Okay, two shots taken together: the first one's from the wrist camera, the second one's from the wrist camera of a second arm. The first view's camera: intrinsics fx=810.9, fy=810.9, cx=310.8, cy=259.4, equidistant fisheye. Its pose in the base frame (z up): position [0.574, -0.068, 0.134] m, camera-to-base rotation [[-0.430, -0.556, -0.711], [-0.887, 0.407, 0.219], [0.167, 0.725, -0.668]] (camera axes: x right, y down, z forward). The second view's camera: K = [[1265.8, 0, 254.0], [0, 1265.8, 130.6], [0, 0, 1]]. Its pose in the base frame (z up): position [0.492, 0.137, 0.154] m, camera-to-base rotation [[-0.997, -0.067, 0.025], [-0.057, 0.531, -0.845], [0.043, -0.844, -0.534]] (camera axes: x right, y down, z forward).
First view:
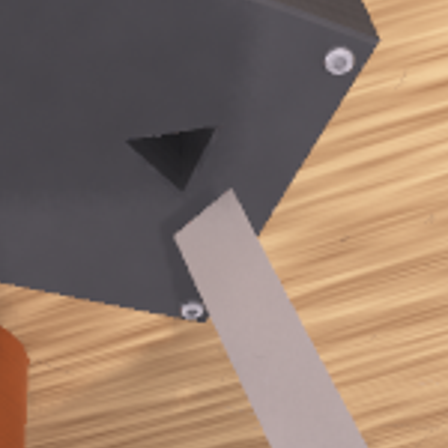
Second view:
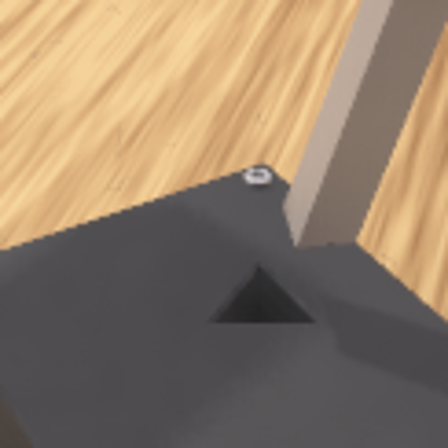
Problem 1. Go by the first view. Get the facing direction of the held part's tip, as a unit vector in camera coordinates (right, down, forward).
[-0.43, -0.77, 0.48]

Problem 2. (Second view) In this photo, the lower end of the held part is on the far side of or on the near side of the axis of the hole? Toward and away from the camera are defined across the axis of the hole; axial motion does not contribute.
far side

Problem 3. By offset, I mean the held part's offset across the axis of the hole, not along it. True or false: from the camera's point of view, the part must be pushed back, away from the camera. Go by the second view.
False

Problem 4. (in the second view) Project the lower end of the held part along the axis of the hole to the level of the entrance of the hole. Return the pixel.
(306, 291)

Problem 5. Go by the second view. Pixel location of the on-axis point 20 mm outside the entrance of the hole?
(270, 199)

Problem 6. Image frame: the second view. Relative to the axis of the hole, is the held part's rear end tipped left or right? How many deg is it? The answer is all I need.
15° right

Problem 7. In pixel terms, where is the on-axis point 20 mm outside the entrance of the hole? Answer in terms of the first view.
(180, 236)

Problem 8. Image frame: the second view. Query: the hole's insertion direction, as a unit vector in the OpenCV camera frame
[-0.04, 0.84, 0.53]

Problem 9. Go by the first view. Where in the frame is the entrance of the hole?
(174, 156)

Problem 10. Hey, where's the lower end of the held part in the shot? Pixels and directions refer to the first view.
(214, 217)

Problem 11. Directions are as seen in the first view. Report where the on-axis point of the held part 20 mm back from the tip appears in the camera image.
(260, 310)

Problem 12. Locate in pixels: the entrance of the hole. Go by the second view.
(263, 300)

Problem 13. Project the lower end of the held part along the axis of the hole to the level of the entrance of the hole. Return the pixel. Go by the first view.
(209, 173)

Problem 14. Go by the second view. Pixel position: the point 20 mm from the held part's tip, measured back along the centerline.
(354, 124)

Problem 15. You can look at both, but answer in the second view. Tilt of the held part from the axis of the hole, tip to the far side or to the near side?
near side

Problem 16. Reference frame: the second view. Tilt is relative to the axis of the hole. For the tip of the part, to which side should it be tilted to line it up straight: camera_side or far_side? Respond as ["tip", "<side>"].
["tip", "far_side"]

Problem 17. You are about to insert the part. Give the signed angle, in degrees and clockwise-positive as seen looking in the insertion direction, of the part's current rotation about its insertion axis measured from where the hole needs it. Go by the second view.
-33°

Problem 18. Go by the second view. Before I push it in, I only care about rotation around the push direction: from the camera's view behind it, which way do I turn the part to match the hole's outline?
Clockwise

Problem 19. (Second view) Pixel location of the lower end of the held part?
(310, 234)
